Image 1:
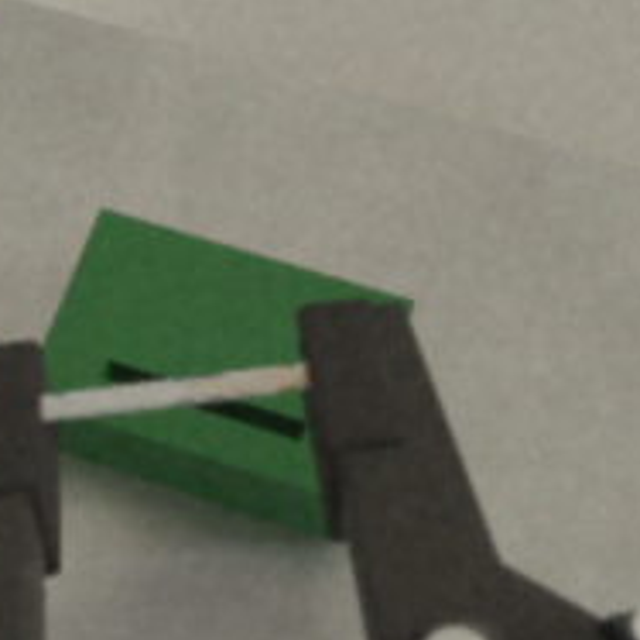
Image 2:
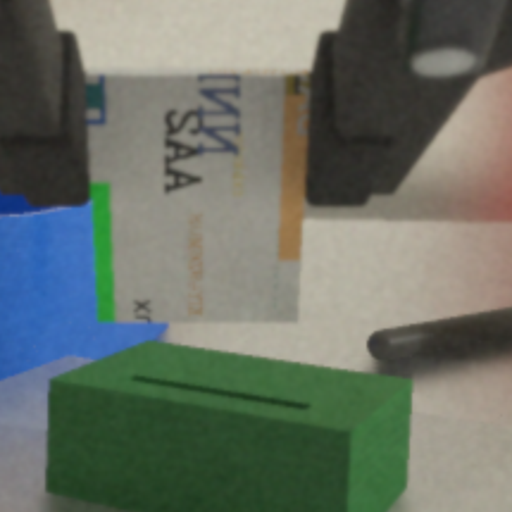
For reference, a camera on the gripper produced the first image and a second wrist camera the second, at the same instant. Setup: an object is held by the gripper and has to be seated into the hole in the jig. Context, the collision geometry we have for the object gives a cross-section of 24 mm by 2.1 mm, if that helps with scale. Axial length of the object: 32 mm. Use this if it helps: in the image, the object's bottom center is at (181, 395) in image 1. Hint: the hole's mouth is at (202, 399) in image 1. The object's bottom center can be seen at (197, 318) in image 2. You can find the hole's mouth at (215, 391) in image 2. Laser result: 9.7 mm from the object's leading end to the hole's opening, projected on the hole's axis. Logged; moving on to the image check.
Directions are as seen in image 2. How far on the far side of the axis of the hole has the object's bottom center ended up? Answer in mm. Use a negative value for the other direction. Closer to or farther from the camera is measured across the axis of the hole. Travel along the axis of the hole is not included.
-3.4
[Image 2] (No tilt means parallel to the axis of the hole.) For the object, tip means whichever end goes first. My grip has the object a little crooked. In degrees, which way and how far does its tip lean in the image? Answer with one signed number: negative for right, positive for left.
-2°
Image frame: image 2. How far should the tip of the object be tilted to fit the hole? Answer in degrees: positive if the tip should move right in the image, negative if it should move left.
-2°
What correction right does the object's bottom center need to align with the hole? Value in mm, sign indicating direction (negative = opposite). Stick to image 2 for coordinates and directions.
+2.6
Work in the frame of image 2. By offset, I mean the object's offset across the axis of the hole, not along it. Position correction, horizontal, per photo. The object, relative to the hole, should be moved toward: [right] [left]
Right
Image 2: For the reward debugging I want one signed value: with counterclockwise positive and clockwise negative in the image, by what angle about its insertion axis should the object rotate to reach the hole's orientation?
-26°
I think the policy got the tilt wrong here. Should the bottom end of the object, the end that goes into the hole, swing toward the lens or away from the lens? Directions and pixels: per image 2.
toward
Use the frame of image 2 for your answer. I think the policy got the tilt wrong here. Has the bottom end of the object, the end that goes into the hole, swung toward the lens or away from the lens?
away
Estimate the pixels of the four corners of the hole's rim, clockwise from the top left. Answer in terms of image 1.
(107, 358), (307, 421), (300, 441), (100, 378)
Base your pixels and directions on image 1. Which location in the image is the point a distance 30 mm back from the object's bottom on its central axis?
(174, 392)
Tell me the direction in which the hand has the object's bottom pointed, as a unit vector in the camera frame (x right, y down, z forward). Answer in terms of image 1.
[0.04, 0.05, 1.00]
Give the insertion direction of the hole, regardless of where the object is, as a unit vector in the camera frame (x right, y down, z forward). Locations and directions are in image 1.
[0.05, 0.44, 0.90]
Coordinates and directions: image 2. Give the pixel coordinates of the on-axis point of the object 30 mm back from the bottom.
(197, 88)
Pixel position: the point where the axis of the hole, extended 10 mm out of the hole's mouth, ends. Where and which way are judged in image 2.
(218, 311)
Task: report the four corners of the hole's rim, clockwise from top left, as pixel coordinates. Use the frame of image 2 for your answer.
(124, 379), (134, 374), (312, 404), (305, 409)
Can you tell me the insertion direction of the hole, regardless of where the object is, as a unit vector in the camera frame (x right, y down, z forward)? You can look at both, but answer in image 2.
[-0.04, 1.00, 0.06]
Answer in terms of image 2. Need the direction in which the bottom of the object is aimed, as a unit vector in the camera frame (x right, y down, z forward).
[0.00, 0.89, 0.45]
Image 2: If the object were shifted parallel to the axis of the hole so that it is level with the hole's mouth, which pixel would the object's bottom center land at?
(194, 398)
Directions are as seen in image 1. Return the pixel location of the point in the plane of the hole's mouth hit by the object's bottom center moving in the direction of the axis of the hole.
(183, 429)
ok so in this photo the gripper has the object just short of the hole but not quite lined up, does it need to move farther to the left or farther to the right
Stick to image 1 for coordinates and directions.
farther to the right
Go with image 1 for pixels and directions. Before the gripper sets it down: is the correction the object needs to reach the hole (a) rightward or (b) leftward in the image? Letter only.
a
